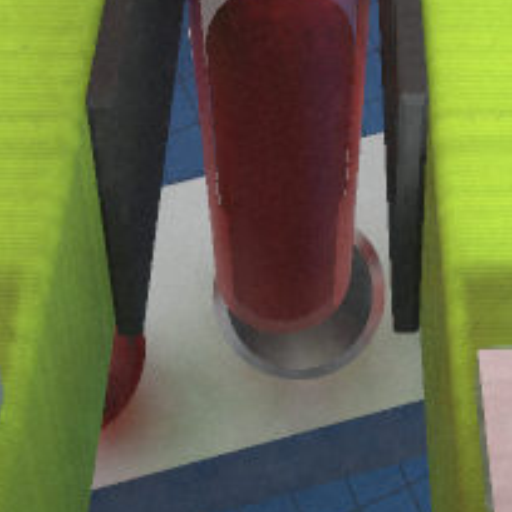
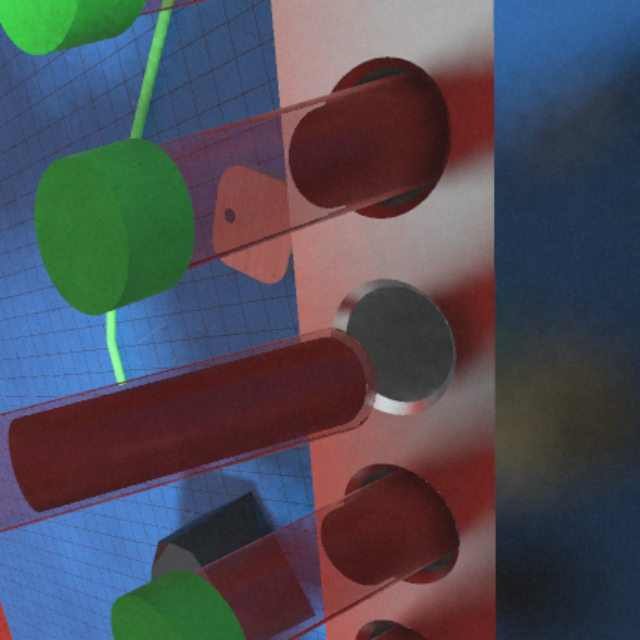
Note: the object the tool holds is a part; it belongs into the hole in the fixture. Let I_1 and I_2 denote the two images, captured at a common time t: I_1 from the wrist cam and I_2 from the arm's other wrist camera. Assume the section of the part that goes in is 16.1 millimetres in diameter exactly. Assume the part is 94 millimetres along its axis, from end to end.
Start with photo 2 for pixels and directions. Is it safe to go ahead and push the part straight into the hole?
No. Tilt the part's rear end 7 degrees toward the bottom of the picture and 7 degrees toward the viewer, pivoting on its tip. Shift the part 1 mm toward the top of the picture and 1 mm toward the viewer. Then guide it straight in.
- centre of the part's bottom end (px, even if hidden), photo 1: [283, 271]
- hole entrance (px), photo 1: [299, 290]
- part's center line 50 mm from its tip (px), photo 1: [280, 52]
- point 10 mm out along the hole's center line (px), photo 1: [297, 271]
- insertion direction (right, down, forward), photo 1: [-0.02, 0.47, 0.88]
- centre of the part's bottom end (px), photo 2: [341, 378]
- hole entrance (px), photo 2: [389, 348]
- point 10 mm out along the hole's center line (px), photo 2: [342, 368]
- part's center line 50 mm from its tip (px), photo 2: [39, 462]
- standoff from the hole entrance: 10 mm
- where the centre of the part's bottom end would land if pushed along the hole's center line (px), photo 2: [387, 358]
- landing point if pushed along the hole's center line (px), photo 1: [285, 290]
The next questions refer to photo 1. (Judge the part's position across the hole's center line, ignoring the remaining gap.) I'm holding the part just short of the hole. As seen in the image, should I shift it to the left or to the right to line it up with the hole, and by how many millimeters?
To the right, 2 mm
